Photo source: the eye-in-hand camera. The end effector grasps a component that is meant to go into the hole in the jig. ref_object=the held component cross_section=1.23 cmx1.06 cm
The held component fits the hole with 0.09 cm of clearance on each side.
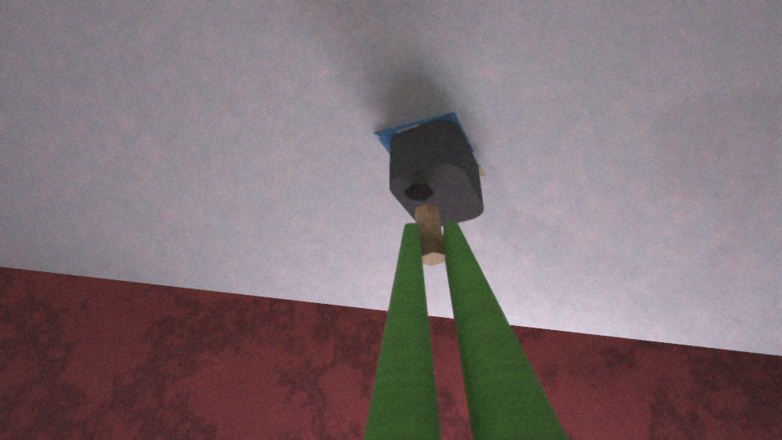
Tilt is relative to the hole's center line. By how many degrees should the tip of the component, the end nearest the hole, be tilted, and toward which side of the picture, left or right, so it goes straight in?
4.0° to the right

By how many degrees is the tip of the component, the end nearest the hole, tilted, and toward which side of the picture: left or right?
4.0° to the left

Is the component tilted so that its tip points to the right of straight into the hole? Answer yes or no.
no

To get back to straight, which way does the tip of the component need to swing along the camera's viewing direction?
Toward the camera

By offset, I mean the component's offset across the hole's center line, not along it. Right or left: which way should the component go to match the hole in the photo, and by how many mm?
Left, 3.3 mm

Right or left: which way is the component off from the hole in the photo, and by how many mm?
Right, 3.3 mm

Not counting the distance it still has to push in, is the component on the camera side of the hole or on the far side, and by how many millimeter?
On the far side, 1.6 mm.

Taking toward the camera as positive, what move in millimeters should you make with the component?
1.6 mm
